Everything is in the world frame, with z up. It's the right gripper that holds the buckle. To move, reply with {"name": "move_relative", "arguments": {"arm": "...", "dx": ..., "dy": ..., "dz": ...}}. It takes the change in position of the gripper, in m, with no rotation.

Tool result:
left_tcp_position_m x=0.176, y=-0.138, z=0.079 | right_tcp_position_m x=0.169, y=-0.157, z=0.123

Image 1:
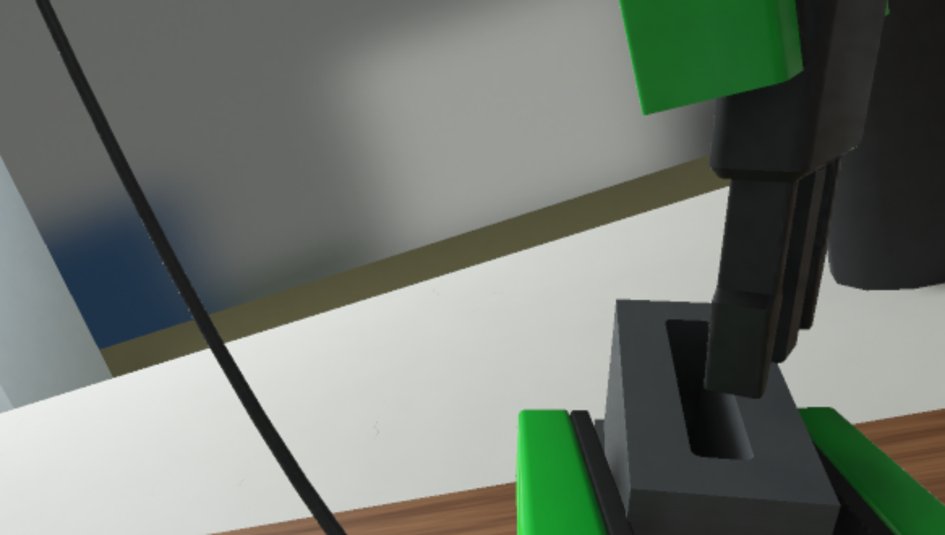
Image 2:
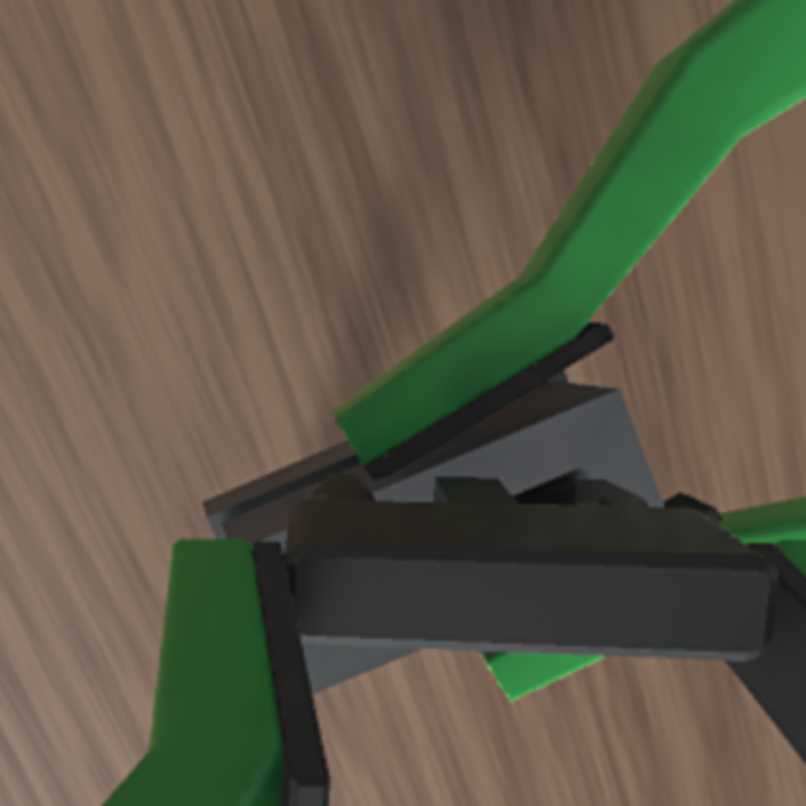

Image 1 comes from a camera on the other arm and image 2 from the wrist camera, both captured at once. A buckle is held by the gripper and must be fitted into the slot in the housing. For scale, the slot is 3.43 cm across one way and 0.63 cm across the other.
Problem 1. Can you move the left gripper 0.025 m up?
{"name": "move_relative", "arguments": {"arm": "left", "dx": 0.000, "dy": 0.000, "dz": 0.025}}
